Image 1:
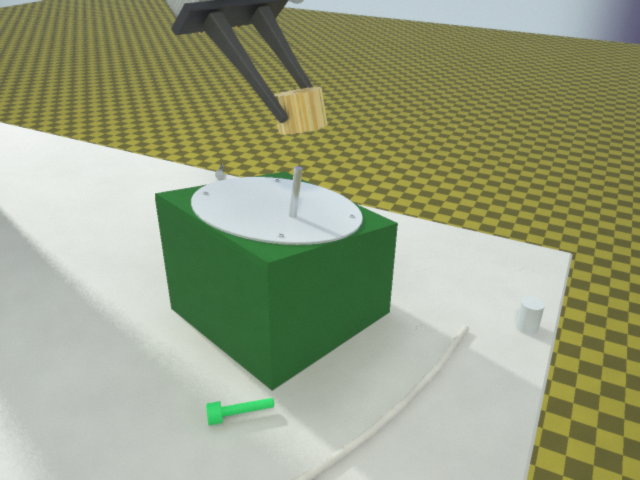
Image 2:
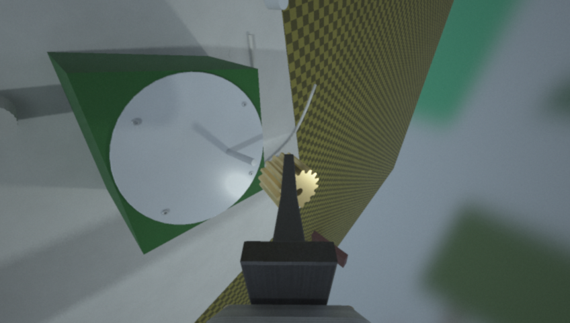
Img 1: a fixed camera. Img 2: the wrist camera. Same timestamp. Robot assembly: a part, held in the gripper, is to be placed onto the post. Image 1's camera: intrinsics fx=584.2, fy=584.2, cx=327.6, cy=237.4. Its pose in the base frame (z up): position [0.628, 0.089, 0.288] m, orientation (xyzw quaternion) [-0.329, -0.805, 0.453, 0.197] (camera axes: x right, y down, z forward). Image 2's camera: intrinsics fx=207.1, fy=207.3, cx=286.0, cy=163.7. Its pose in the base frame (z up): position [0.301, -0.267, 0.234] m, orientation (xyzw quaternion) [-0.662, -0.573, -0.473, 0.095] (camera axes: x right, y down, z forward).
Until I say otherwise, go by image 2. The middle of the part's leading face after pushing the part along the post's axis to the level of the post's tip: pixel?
(254, 162)
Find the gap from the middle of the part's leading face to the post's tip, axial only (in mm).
27
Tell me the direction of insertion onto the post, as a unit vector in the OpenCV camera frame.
[-0.74, -0.27, 0.61]
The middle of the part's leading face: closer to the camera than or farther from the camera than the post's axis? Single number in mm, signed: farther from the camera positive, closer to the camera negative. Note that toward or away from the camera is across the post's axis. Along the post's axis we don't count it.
0
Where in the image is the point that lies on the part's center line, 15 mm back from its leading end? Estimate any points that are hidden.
(290, 184)
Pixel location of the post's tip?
(254, 162)
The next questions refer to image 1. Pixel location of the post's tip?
(298, 167)
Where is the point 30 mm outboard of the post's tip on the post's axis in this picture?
(303, 123)
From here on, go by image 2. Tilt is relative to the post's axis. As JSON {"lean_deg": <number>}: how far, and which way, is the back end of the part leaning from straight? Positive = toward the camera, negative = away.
{"lean_deg": 6.8}
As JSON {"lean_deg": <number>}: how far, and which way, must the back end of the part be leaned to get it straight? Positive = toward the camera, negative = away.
{"lean_deg": -6.8}
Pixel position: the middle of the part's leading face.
(279, 172)
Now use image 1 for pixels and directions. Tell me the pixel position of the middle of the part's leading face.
(303, 128)
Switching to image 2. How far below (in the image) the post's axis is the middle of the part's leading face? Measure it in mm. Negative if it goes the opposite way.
0
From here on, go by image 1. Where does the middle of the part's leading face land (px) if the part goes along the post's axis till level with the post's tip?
(298, 167)
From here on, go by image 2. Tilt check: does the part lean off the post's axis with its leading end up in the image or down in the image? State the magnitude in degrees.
16.0 degrees up
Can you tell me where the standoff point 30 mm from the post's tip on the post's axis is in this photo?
(282, 174)
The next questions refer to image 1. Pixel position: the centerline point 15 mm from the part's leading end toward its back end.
(299, 105)
